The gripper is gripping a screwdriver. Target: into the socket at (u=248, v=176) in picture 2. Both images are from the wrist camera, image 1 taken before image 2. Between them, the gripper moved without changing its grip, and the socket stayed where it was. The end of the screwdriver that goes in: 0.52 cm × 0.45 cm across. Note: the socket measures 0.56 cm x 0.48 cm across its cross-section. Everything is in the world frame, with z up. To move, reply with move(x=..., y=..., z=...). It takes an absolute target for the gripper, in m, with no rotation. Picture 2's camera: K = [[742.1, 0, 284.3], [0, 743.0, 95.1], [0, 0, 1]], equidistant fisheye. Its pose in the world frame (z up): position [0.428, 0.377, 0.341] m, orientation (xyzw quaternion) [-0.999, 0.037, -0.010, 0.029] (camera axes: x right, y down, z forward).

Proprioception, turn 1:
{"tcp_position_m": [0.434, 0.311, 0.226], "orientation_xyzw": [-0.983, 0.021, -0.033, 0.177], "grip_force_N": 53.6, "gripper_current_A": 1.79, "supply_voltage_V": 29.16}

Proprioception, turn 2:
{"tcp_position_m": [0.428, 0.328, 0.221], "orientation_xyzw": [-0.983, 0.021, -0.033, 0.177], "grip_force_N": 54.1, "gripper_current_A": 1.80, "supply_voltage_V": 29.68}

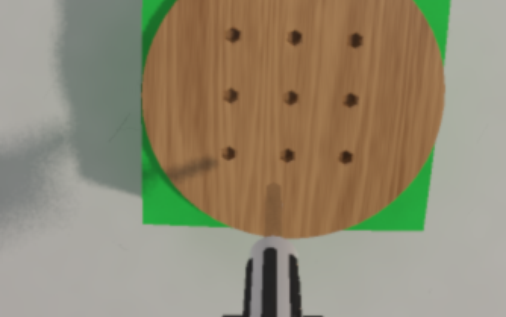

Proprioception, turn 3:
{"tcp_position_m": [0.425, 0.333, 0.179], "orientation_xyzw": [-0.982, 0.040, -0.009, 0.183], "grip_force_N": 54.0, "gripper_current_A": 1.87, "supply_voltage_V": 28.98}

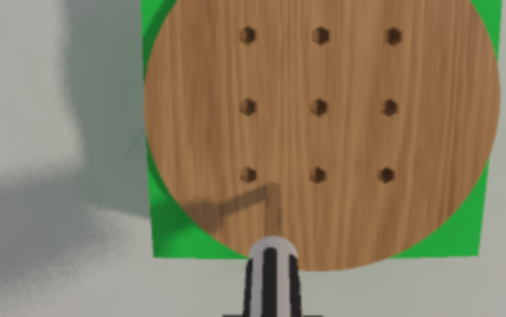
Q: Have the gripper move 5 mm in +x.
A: move(x=0.430, y=0.333, z=0.179)

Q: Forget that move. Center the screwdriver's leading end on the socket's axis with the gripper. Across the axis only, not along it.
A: move(x=0.417, y=0.338, z=0.180)
